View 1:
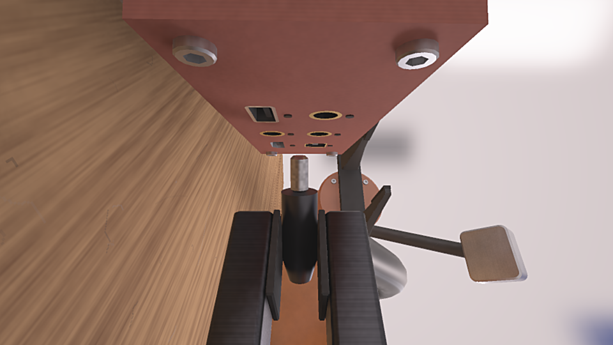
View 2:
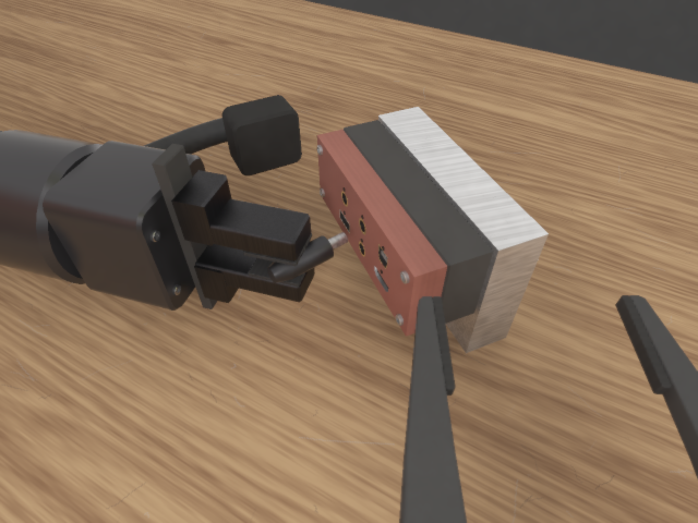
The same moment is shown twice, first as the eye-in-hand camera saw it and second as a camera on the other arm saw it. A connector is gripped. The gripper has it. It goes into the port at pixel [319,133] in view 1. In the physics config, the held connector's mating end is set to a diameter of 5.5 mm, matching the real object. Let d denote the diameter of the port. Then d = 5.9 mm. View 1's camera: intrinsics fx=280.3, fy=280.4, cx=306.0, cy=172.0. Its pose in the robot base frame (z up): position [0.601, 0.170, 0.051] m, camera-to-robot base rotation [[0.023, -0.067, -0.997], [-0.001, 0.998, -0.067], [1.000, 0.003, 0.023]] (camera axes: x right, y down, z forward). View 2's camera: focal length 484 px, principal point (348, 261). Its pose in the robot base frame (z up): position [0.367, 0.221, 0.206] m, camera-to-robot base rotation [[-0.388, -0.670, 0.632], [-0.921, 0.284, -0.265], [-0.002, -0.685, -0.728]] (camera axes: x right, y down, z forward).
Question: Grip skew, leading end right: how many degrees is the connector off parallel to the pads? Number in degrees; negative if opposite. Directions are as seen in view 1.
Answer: 0
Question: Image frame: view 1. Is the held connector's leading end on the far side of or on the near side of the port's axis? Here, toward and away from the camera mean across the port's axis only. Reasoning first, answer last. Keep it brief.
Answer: View 1: leading end at (299, 155), port at (319, 133)
View 2: leading end at (345, 236), port at (362, 226)
Let g be the gap along the axis, d the offset away from view 1's camera, and s the offset to the right in view 1
s ≈ -6.1 mm
In view 1 it looks 6.4 mm out along the axis: 0.98 g + 0.2 d + 0.01 s = 6.4
In view 2 it looks 2.5 mm across the axis (down is positive): 0.69 d - 0.73 s = 2.5
Solving: g = 7.2 mm, d = -2.8 mm
So: near side
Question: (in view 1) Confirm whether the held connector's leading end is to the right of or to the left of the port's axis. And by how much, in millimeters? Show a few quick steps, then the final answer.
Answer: Leading end at (299, 155), port at (319, 133)
Gap along the axis ≈ 7.2 mm
Pushed straight in, it lands at (299, 132)
Its miss has a component of 20.0 px left
Scale that way ≈ 3.26 px/mm
Offset = 20.0 / 3.26 = 6.1 mm
So: 6.1 mm left
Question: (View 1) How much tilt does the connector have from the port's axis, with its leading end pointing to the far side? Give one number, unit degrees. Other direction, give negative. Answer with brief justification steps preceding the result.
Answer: If it were straight, the connector would be seen about 83° from end-on
It's seen about 97° from end-on
Its tail end leans 97 - 83 = 14° to the far side, so its leading end points to the near side
So: -14
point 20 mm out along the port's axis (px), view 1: (319, 198)
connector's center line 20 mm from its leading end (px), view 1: (299, 219)
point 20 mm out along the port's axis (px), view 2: (321, 238)
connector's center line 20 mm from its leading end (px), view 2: (310, 255)
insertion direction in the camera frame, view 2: [0.92, -0.28, 0.27]
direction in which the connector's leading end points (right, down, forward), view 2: [0.80, -0.44, 0.42]
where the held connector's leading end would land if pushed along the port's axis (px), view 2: (360, 232)
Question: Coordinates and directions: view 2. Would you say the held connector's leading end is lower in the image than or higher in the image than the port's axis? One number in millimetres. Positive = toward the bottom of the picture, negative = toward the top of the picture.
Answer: 2.5
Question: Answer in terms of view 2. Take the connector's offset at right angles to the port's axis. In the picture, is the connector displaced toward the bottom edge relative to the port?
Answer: Yes
